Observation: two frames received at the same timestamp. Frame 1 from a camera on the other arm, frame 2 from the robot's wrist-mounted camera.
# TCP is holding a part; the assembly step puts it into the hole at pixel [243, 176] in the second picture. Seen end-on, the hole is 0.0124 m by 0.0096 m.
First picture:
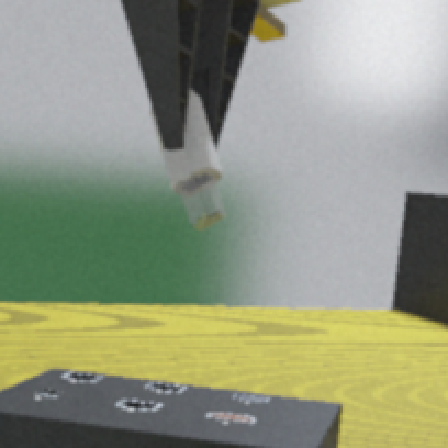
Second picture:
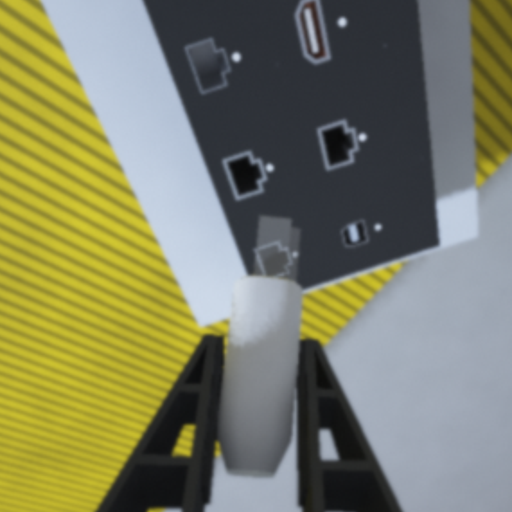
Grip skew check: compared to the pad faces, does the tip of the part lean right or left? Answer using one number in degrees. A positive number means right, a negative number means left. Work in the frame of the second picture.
3
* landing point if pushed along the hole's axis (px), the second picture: (240, 128)
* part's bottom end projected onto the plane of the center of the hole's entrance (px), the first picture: (199, 394)
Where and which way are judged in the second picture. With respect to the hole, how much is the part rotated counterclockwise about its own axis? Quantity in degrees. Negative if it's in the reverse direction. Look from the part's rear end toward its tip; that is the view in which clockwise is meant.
-18
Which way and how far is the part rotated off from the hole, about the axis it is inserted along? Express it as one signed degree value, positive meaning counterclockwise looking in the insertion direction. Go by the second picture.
-18°
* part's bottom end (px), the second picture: (274, 230)
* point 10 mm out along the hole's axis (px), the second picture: (247, 189)
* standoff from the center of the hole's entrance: 62 mm
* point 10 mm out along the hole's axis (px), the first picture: (166, 361)
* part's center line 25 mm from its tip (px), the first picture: (190, 157)
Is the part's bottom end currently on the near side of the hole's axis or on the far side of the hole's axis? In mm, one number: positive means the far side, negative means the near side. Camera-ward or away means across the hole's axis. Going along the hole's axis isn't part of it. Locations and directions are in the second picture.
-15
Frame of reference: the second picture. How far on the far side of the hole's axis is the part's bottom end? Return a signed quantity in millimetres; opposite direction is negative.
-15
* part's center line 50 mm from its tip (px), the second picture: (251, 466)
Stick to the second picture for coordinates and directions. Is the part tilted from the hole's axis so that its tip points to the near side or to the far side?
near side
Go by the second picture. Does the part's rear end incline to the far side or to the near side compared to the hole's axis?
far side
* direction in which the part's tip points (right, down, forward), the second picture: [0.07, -0.94, 0.35]
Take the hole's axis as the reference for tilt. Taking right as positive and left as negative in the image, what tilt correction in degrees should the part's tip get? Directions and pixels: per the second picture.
-20°
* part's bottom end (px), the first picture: (209, 221)
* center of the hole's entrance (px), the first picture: (165, 387)
